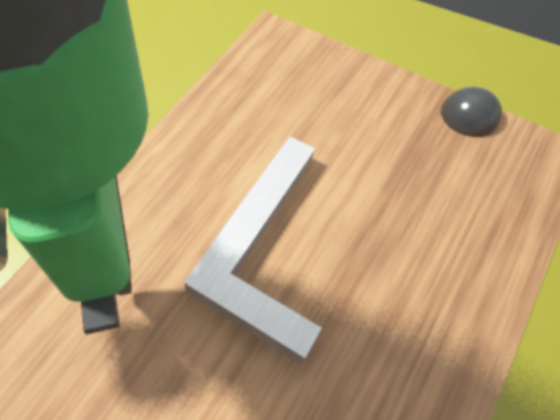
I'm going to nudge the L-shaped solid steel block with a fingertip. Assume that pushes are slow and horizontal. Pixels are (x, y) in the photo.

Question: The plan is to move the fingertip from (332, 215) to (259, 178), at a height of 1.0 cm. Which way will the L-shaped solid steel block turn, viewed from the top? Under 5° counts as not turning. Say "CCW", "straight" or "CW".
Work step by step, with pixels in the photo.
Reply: In the photo, it goes mostly left.
The center of mass is at (257, 246).
The push's line passes above the center of mass.
Pushing left, above the center of mass, turns it counterclockwise.
Answer: CCW
